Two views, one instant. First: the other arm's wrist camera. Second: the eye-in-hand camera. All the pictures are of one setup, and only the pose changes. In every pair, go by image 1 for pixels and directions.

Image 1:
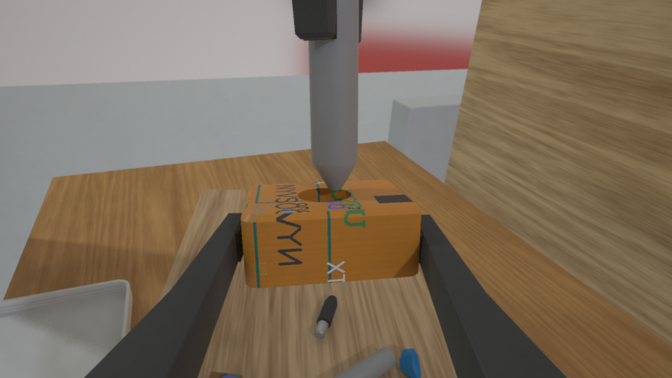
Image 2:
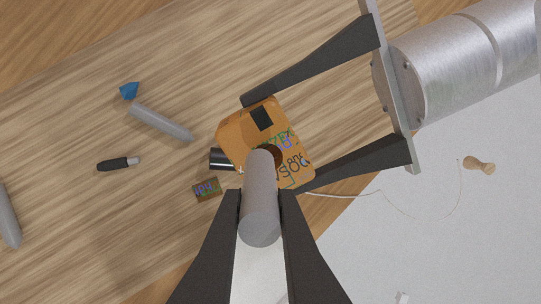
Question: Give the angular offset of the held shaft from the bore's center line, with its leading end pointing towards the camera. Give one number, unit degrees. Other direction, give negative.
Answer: 0
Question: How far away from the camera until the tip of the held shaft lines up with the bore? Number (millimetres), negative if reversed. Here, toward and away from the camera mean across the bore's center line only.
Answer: -3.2
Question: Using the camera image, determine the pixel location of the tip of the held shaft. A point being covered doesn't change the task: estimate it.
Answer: x=334, y=188
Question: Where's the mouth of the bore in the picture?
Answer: x=324, y=194
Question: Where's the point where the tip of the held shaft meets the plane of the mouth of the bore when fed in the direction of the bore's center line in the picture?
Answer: x=334, y=192

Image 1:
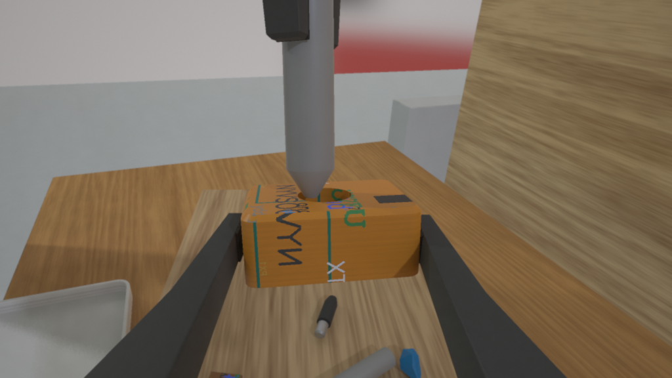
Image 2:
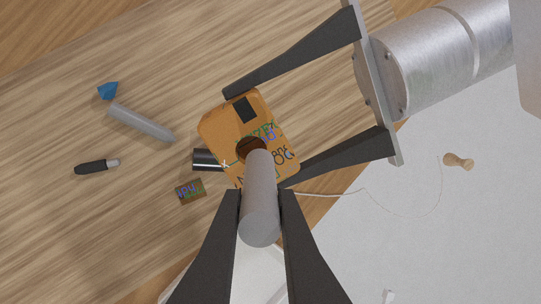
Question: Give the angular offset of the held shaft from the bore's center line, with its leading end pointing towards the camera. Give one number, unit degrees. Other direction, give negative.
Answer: 3
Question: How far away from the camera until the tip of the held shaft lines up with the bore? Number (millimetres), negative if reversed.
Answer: 3.4
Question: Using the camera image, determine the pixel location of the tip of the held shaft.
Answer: x=311, y=196
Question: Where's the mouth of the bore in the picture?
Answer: x=324, y=194
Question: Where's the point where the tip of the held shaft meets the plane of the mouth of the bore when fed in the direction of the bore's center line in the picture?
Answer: x=311, y=197

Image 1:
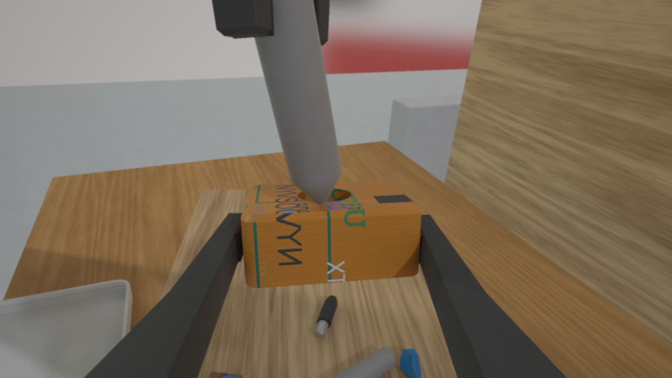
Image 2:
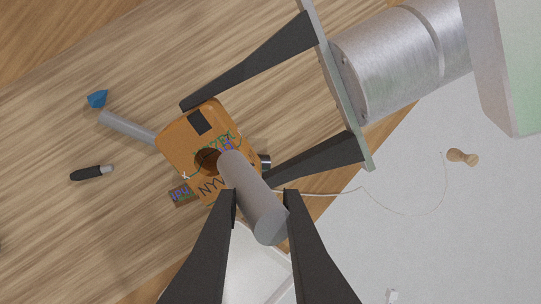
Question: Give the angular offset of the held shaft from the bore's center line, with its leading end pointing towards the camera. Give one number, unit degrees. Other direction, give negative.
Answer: -17
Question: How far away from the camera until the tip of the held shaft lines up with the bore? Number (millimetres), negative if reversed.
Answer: 10.9
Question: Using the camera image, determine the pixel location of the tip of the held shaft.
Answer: x=321, y=199
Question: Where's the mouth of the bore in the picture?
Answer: x=324, y=194
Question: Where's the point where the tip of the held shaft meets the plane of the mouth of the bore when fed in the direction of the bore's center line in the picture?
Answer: x=321, y=203

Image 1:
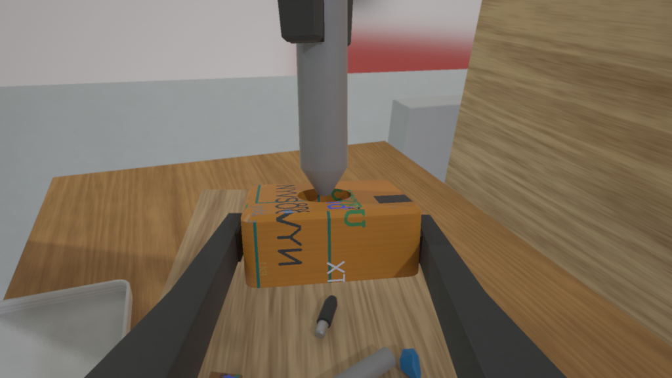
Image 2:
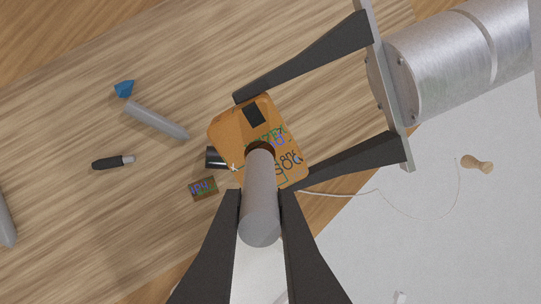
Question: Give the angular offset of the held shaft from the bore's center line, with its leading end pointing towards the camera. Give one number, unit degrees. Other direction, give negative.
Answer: 0
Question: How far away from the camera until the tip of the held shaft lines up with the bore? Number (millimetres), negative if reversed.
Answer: 0.0
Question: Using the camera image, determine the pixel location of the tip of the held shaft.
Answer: x=324, y=194
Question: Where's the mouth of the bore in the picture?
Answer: x=324, y=194
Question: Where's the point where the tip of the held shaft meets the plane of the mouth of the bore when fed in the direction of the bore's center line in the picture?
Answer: x=324, y=194
